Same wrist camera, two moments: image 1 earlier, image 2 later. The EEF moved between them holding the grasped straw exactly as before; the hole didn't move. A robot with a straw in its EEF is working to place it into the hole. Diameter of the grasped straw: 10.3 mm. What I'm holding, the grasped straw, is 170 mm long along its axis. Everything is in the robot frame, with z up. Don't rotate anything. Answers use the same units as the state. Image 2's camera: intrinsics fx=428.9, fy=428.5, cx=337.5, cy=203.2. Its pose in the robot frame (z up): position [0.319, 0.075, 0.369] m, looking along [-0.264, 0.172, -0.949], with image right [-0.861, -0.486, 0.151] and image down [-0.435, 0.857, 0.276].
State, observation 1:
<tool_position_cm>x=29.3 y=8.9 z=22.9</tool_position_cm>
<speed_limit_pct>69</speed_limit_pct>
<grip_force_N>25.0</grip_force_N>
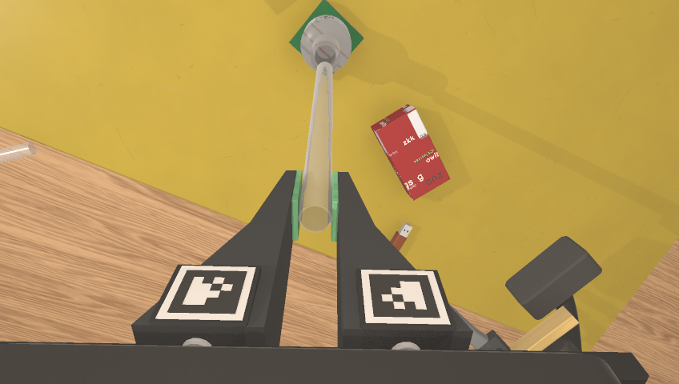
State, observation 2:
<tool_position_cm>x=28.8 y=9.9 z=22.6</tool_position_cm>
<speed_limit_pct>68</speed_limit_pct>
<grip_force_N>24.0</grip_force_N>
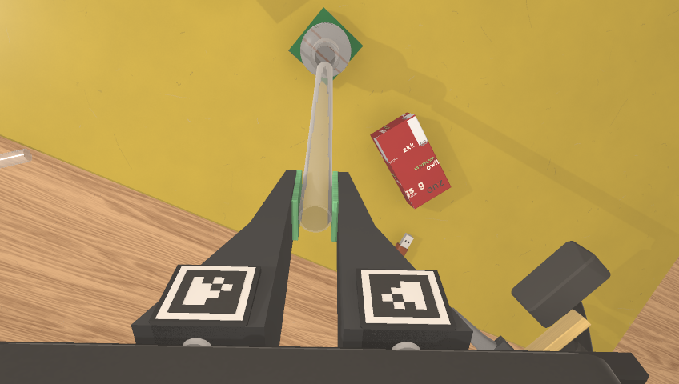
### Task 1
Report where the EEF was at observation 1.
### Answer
x=29.3 y=8.9 z=22.9
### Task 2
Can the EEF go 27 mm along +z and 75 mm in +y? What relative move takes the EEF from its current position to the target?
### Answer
x=0.0 y=7.5 z=2.7
